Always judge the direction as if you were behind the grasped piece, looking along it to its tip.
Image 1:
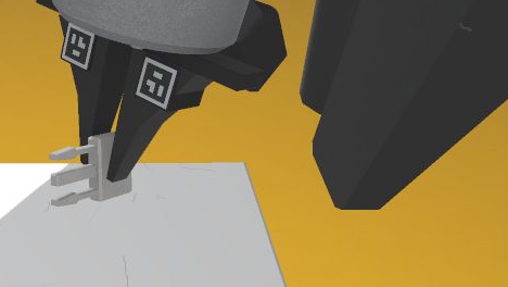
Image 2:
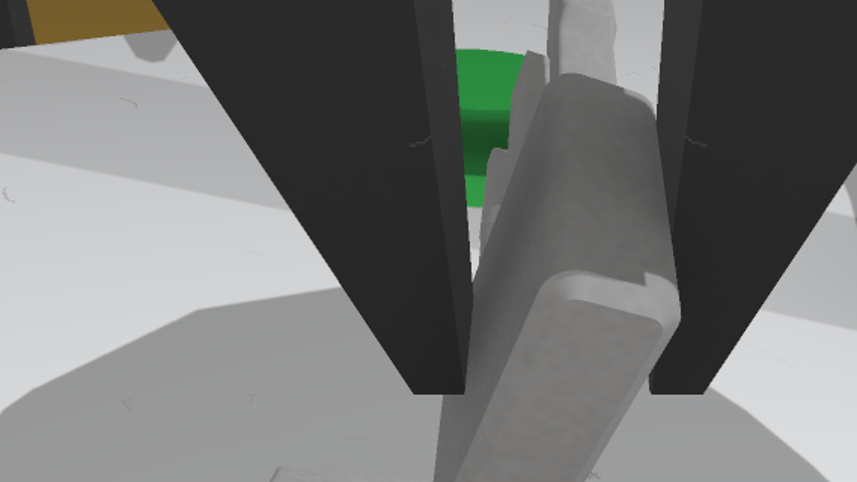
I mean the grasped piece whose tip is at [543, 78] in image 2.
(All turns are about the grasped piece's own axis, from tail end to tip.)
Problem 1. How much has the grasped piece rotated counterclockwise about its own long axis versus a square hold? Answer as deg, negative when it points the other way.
-19
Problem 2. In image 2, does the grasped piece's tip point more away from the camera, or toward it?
Away
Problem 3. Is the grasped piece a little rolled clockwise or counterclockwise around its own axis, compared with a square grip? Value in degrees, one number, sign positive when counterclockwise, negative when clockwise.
-19
